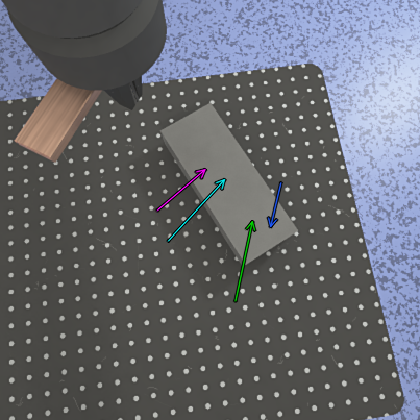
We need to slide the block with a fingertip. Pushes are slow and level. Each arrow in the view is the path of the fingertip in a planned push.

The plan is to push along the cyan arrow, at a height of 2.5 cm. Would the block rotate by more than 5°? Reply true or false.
false
